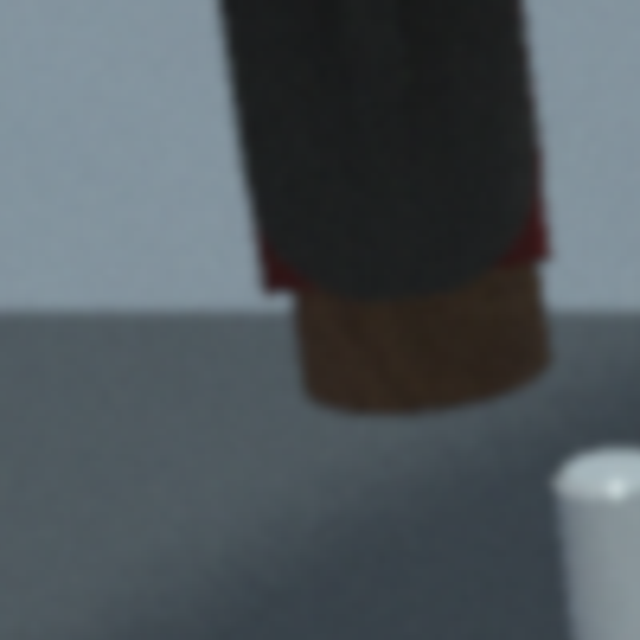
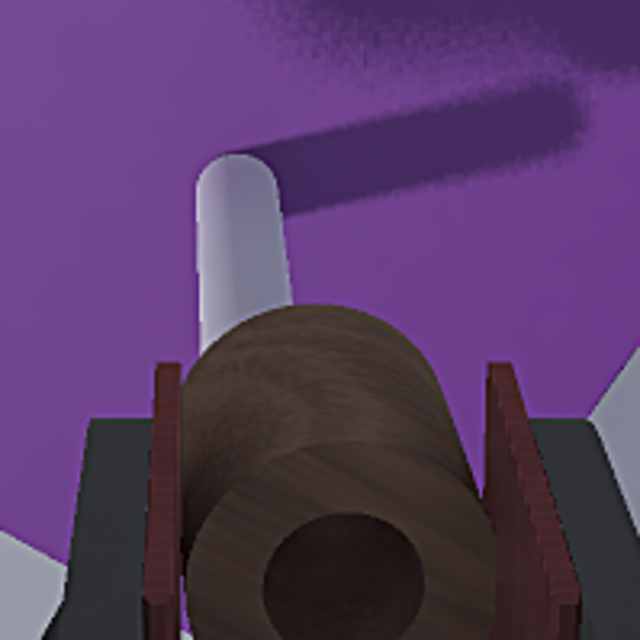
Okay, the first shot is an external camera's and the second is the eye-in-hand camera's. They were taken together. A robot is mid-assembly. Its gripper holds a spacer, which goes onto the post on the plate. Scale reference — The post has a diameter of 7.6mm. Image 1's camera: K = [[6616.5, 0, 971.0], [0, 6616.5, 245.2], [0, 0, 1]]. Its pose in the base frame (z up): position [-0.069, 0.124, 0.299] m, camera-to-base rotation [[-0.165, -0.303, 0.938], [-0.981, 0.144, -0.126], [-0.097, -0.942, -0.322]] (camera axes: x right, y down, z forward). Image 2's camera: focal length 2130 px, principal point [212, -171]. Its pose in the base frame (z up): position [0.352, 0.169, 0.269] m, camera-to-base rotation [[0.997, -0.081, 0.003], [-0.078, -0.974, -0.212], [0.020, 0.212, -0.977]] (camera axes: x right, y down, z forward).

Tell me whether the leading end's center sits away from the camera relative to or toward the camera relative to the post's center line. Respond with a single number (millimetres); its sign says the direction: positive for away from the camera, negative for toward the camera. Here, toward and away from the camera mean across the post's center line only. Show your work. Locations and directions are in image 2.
Image 2: leading end at [308, 430], post at [265, 538]
Image 1: leading end at [428, 377], post at [609, 466]
Let g be the gap along the axis, d the offset away from image 2's camera, and s the offset to the right in image 2
s ≈ 3.5 mm
In image 2 it looks -6.0 mm out along the axis: 0.51 g + 0.86 d - 0.02 s = -6.0
In image 1 it looks 7.5 mm out along the axis: 0.94 g + 0.03 d + 0.35 s = 7.5
Solving: g = 7.0 mm, d = -11.1 mm
=> -11.1

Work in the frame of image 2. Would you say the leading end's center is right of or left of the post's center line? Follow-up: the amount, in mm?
Right, 3.5 mm

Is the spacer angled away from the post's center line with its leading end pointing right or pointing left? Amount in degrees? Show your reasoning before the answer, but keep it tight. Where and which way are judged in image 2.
Leading end at [308, 430]
10 mm back along its center line: [328, 516]
If it were straight, that would be at [320, 516]
The difference has a component of 7.9 px right
At about 17.63 px/mm, that's 7.9 / 17.63 = 0.4 mm
Its back end leans asin(0.4 / 10) = 2° that way, so its leading end points left
=> Left, 2°

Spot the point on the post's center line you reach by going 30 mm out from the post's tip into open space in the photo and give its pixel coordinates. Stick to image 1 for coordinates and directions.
[557, 46]

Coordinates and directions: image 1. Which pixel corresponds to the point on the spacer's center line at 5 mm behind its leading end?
[419, 307]

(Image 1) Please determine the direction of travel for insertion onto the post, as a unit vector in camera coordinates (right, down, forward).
[0.10, 0.94, 0.32]

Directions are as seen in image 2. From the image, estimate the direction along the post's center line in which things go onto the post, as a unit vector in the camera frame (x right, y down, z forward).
[-0.02, -0.21, 0.98]

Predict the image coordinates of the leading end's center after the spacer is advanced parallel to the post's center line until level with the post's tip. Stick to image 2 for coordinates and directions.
[301, 377]

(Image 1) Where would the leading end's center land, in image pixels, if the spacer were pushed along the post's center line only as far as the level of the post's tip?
[441, 475]
